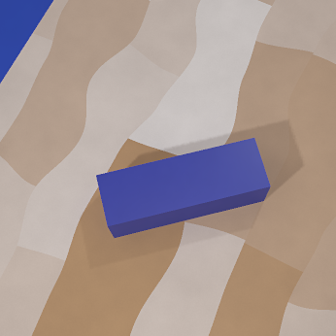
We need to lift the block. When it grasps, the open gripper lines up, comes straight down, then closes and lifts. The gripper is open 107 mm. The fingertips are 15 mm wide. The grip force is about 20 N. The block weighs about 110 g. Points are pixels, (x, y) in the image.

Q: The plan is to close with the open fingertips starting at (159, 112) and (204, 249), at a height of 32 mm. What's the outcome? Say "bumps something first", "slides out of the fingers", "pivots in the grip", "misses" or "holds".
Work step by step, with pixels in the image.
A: Way in: clear.
Between the pads: nothing. They close 4 mm short of it.
Answer: misses
